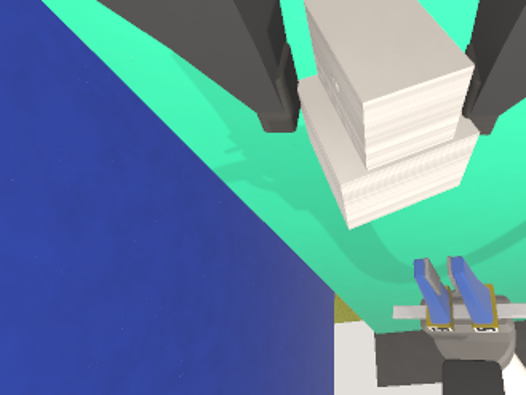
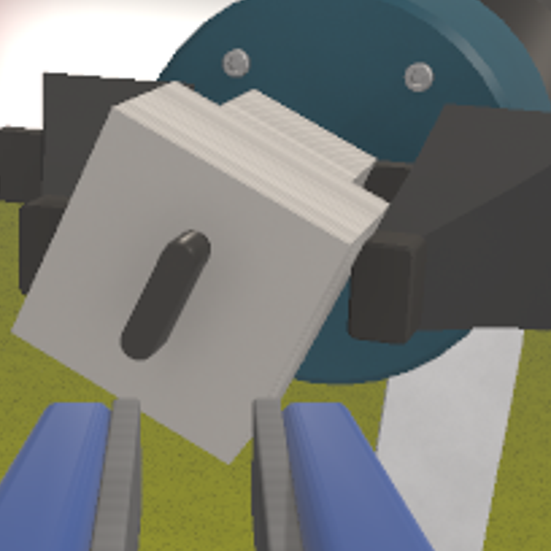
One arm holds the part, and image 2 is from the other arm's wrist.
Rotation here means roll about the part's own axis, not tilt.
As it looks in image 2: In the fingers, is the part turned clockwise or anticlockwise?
Clockwise

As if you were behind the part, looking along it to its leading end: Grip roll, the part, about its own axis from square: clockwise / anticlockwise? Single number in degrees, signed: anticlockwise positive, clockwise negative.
25

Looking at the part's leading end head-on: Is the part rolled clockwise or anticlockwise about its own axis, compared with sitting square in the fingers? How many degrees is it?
Clockwise, 25 degrees

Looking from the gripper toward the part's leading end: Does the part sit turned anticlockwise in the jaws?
Yes
